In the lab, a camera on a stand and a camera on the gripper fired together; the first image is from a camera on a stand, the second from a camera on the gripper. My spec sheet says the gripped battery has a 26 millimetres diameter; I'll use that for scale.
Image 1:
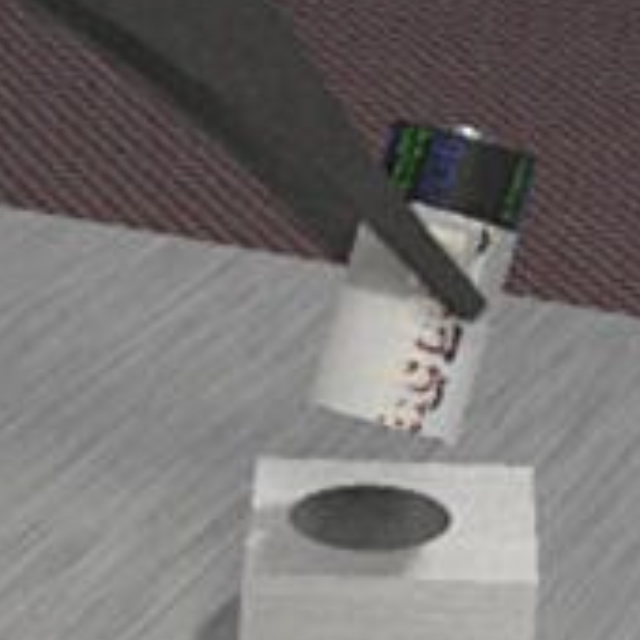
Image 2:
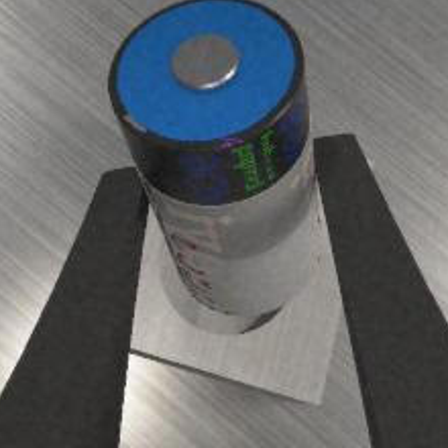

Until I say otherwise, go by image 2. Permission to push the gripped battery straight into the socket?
Not yet. Tilt the gripped battery's tail end 17° to the right and 18° toward the bottom of the picture, pivoting on its leading end. Shift the gripped battery 1 mm to the left. Then guide it straight in.
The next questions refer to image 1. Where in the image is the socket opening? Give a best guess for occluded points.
(370, 517)
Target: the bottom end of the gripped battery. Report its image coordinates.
(380, 424)
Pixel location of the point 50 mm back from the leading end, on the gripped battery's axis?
(467, 139)
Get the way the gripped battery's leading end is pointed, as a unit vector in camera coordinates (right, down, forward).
[-0.26, 0.94, -0.21]
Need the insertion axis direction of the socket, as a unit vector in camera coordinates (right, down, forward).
[-0.10, 0.98, 0.20]
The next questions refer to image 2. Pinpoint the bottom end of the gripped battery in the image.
(248, 243)
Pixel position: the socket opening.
(229, 258)
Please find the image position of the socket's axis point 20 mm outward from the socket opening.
(248, 243)
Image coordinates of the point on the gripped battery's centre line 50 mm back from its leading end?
(205, 65)
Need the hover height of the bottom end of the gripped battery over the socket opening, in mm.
17 mm
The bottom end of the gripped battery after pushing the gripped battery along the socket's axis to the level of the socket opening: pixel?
(232, 255)
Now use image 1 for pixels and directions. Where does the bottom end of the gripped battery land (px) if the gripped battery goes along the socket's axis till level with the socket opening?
(374, 518)
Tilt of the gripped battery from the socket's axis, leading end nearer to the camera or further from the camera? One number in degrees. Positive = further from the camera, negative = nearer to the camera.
-22
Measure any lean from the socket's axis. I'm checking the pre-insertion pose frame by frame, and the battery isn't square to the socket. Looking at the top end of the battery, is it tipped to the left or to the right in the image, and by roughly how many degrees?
To the right, about 13°
